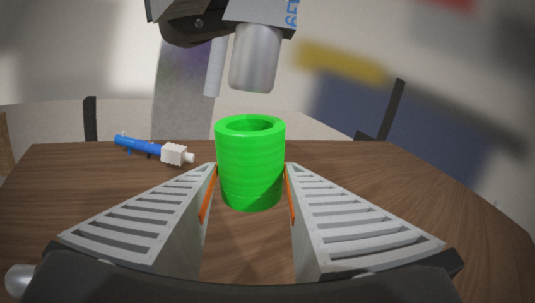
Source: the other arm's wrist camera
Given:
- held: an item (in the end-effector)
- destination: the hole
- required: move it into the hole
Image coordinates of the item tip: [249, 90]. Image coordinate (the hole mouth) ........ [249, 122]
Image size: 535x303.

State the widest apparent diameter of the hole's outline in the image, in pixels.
47 px
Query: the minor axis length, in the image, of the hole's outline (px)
14 px
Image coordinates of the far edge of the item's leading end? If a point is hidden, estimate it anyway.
[249, 89]
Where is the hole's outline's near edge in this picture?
[249, 130]
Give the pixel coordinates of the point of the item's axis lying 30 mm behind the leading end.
[263, 10]
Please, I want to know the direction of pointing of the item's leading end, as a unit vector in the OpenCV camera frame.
[-0.17, 0.93, 0.33]
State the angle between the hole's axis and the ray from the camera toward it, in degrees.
73 degrees
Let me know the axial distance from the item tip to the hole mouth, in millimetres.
11 mm
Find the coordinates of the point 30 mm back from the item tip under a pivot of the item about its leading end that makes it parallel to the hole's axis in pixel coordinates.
[249, 7]
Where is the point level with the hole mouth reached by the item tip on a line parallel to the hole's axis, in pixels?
[249, 120]
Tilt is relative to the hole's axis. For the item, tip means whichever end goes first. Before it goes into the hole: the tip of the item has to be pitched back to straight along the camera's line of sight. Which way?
Away from the lens
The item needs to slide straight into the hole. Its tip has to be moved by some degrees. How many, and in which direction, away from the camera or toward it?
5 degrees, away from the camera.
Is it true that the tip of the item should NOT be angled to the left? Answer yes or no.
yes
